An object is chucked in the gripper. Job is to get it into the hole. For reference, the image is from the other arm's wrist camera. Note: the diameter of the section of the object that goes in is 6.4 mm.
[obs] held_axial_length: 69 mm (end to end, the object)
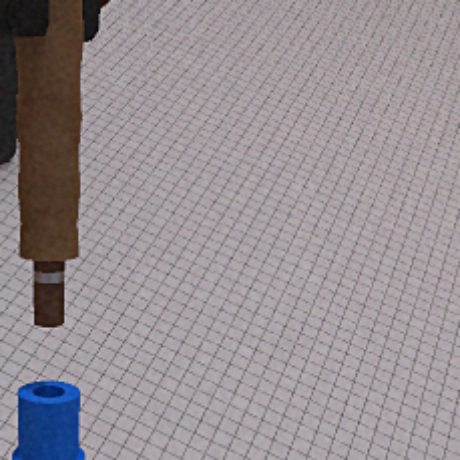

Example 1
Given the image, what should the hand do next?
It's lined up and straight, so slide it straight in.
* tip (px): [48, 323]
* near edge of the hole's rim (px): [48, 397]
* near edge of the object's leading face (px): [48, 327]
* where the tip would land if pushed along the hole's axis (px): [48, 391]
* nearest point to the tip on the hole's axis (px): [48, 323]
